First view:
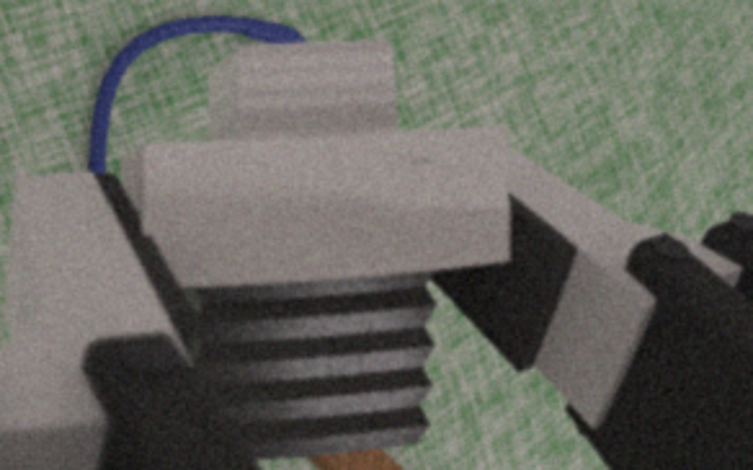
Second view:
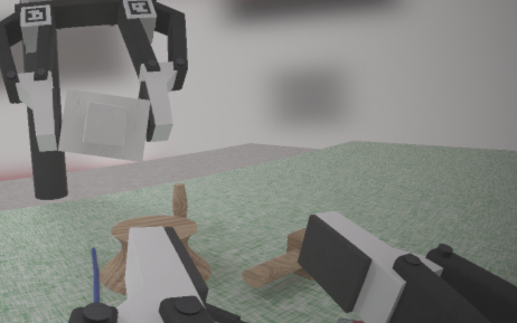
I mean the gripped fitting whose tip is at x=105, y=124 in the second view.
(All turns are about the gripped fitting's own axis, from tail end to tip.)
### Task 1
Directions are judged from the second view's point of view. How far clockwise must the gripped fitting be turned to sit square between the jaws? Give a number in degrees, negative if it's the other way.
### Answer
-12.7
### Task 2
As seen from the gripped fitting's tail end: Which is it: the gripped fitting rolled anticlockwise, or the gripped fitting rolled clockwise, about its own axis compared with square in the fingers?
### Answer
Anticlockwise
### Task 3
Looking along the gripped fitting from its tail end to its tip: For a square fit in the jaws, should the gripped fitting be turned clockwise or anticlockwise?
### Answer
Clockwise
